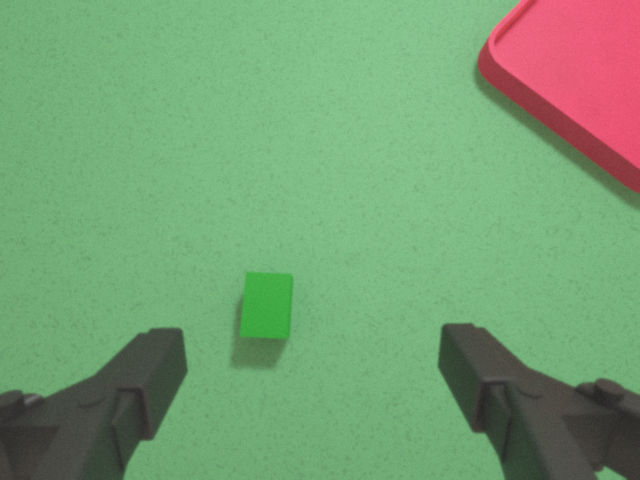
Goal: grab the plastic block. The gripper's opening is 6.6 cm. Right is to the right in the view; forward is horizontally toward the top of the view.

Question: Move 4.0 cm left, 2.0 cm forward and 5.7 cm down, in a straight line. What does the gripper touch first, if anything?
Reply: Nothing

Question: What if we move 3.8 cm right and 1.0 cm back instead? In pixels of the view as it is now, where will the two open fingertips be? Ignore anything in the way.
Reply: [331, 391] and [586, 386]
